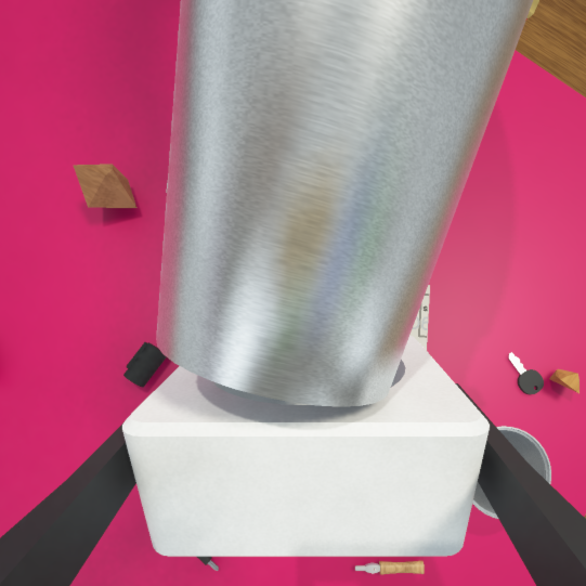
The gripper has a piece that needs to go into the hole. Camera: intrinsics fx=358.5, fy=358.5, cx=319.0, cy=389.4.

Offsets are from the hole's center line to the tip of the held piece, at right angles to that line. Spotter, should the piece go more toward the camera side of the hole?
No

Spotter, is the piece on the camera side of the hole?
Yes

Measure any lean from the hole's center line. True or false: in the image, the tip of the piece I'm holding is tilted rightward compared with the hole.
False

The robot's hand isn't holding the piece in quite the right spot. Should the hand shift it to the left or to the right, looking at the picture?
It should shift it to the right.

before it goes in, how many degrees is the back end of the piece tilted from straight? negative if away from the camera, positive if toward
-4°

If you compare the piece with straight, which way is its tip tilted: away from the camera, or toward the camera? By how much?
Toward the camera, 4 degrees

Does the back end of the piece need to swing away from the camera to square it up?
No
